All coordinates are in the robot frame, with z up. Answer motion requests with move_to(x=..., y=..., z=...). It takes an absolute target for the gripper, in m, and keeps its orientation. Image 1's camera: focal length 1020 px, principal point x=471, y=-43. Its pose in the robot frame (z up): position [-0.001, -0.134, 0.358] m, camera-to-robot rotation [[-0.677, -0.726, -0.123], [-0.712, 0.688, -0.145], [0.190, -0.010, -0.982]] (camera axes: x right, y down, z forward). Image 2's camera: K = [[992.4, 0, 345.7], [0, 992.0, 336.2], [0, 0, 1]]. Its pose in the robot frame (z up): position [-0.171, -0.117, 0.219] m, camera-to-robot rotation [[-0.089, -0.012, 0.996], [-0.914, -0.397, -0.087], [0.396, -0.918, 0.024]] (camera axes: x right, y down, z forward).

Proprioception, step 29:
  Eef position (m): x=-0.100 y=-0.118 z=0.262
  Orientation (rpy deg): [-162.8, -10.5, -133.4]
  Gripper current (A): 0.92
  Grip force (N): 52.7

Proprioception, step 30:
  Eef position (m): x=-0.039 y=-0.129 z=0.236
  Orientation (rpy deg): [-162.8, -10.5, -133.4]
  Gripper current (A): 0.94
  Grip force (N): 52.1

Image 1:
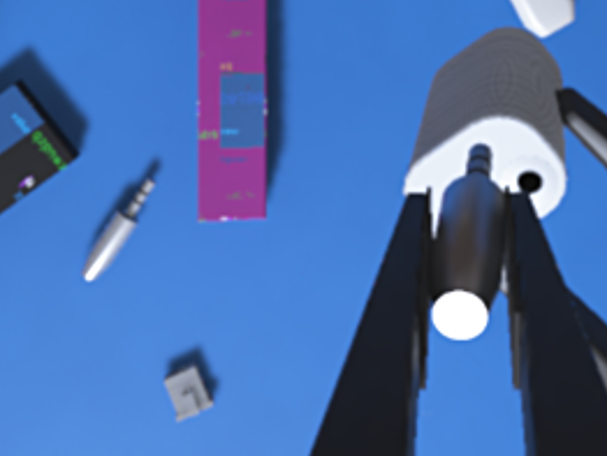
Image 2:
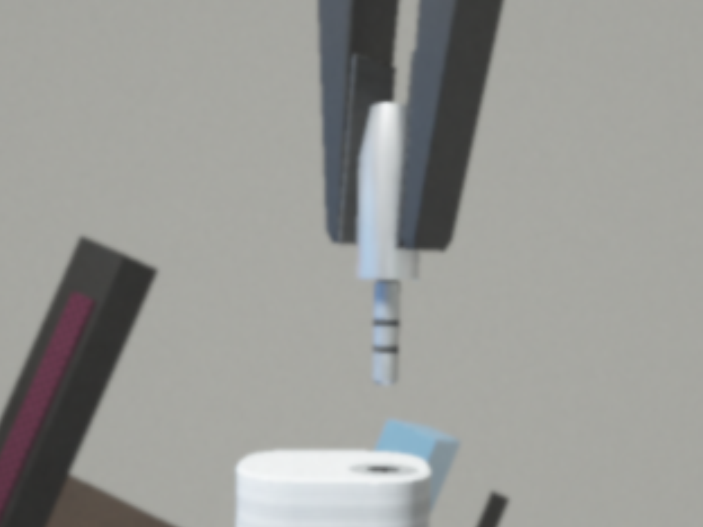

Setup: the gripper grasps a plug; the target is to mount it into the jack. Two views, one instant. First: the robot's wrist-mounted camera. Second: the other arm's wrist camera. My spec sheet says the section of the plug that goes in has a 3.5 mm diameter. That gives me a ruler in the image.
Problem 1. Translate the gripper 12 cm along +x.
move_to(x=0.081, y=-0.129, z=0.236)
